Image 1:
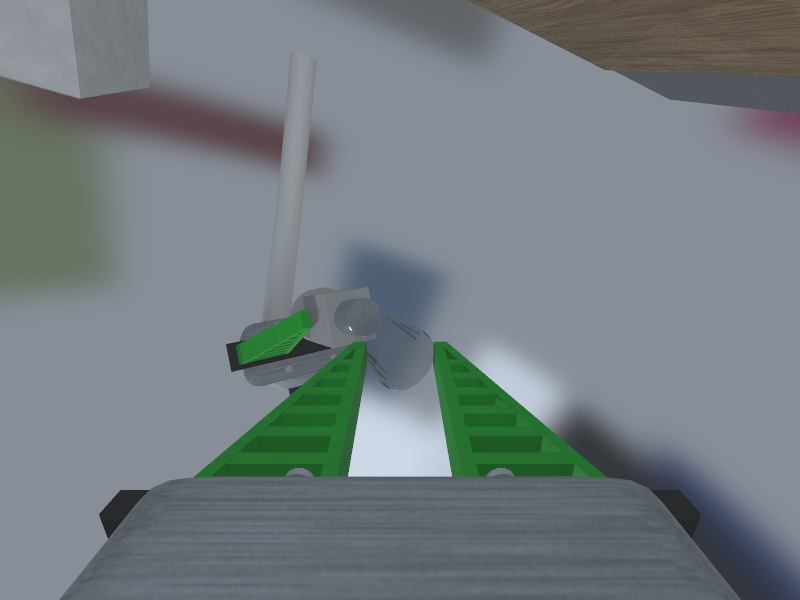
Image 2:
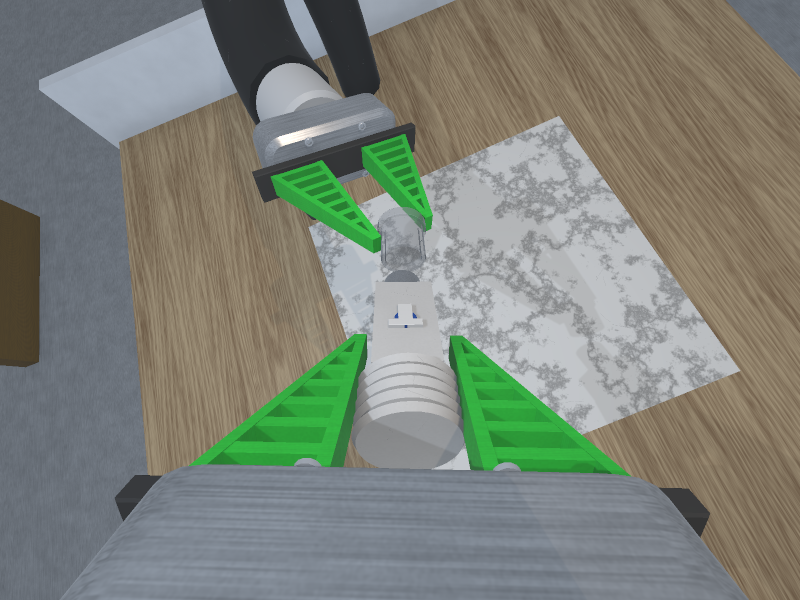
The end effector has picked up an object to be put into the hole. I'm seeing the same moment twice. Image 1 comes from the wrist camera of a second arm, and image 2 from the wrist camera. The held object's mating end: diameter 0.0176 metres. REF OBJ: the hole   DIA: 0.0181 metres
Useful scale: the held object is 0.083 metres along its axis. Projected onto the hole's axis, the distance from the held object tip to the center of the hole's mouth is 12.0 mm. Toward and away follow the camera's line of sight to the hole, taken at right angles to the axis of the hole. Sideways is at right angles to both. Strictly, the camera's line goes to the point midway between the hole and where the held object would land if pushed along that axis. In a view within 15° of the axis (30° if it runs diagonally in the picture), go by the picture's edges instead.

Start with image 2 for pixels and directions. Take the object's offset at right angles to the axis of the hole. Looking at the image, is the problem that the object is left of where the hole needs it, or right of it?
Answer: It's left of it.

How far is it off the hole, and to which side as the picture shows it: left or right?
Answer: 1 mm to the left

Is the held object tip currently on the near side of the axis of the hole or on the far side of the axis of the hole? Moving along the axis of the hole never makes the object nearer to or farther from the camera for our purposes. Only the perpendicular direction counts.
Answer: far side

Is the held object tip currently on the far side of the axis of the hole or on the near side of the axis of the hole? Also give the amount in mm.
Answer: far side, 5 mm

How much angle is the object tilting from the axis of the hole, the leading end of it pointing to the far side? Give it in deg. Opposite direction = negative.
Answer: 18

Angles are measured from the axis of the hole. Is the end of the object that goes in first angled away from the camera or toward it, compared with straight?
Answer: away

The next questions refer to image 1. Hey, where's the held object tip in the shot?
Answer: [365, 317]

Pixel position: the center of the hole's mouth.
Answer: [379, 336]

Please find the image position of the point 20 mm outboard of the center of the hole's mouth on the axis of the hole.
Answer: [361, 320]

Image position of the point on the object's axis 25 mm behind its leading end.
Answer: [346, 316]

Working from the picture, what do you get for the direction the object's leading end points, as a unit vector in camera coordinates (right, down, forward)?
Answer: [0.47, -0.02, -0.88]

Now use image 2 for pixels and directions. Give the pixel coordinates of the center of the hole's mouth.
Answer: [403, 259]

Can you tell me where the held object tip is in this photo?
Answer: [402, 284]

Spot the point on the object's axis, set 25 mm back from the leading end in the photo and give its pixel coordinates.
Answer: [403, 317]

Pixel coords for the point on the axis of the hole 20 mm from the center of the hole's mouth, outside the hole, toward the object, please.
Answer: [405, 292]

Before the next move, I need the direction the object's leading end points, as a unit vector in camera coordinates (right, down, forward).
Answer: [-0.02, -0.60, 0.80]

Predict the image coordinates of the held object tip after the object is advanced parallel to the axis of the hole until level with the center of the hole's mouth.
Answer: [401, 265]

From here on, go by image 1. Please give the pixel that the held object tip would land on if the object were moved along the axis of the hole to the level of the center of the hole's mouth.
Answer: [376, 326]

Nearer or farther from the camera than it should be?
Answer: nearer

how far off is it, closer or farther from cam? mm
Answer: closer, 4 mm

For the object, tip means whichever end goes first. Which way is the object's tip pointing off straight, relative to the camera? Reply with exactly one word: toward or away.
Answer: toward

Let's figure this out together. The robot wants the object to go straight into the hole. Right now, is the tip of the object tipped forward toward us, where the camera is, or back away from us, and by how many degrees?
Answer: Forward toward us, 13 degrees.
